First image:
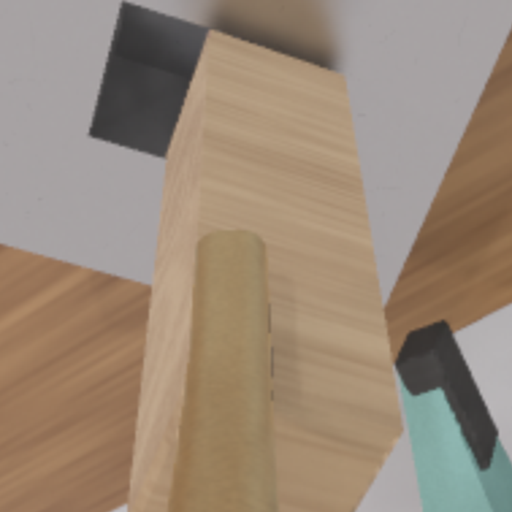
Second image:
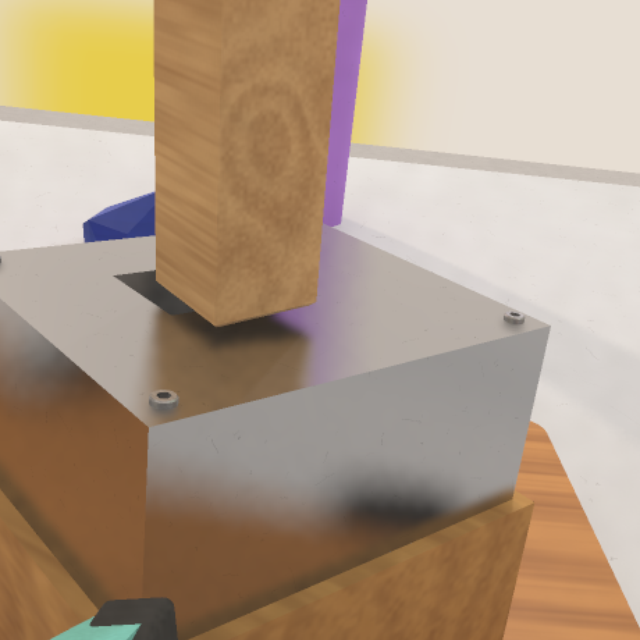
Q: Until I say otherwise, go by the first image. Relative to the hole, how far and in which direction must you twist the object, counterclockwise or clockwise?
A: Twist it 2° counterclockwise.

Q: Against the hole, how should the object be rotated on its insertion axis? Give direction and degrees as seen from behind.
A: Anticlockwise 2°

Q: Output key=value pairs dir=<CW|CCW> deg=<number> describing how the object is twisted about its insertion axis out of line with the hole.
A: dir=CW deg=2

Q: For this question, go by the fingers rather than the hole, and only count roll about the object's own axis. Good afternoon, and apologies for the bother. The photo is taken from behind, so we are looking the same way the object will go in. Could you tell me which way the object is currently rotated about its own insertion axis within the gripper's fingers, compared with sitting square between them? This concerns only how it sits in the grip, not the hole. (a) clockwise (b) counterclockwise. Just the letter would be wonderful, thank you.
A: a

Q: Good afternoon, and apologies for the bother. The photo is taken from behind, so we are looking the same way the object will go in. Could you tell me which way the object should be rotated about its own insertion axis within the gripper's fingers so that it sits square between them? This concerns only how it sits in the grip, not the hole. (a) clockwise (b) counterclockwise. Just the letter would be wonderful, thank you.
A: b

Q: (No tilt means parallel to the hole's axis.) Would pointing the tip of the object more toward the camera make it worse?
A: Yes

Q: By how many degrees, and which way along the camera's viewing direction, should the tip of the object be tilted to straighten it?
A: 4° away from the camera

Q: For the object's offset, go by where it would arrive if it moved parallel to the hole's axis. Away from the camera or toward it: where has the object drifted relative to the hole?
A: Away from it

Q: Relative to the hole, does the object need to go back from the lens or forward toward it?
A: Forward toward the lens, 1.1 mm.

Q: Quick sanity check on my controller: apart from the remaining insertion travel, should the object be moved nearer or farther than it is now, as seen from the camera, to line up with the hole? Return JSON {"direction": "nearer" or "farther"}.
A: {"direction": "nearer"}

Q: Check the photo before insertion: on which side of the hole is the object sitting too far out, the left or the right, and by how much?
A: The right, 12.9 mm

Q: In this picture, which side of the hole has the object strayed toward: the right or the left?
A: It has strayed toward the right.

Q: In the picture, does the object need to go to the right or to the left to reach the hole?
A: It needs to go to the left.
